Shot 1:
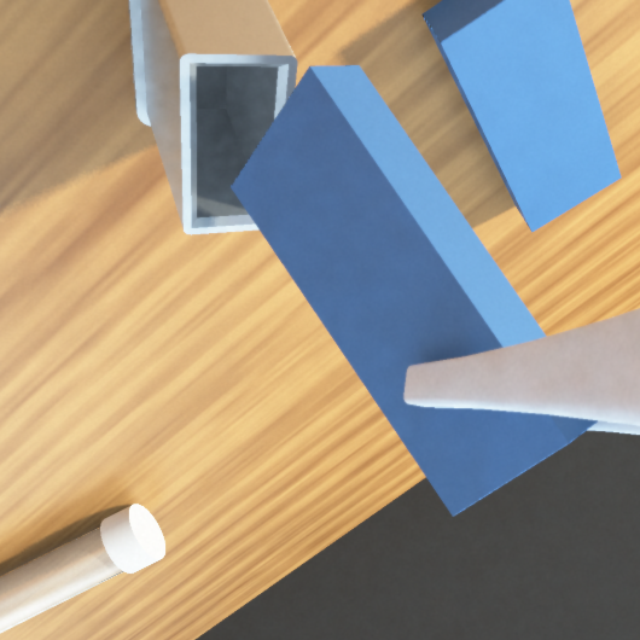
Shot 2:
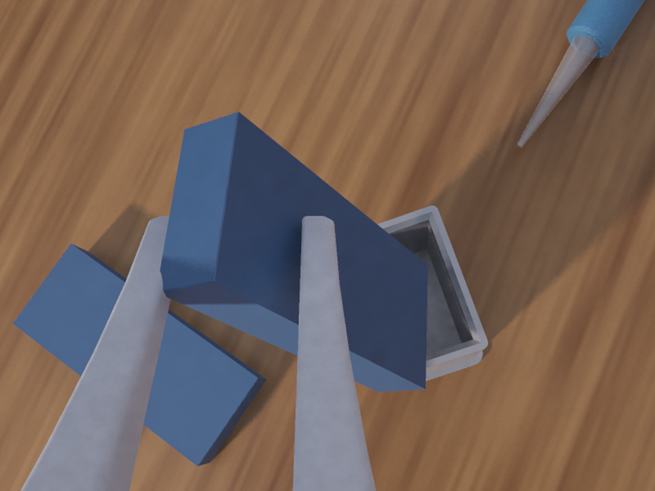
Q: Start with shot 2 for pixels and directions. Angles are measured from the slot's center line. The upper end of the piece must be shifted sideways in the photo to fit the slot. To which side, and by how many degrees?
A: Right, 25°
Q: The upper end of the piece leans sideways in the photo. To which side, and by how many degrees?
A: Left, 25°
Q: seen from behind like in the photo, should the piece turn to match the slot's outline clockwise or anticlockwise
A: anticlockwise
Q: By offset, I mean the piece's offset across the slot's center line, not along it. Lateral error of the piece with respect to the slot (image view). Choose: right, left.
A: Left
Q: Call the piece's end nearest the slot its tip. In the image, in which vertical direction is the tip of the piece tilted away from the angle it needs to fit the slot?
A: Down
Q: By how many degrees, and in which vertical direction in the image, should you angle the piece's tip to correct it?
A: 12° up
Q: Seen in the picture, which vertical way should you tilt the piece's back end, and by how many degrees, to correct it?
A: Down, 12°
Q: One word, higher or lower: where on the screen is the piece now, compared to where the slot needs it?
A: lower
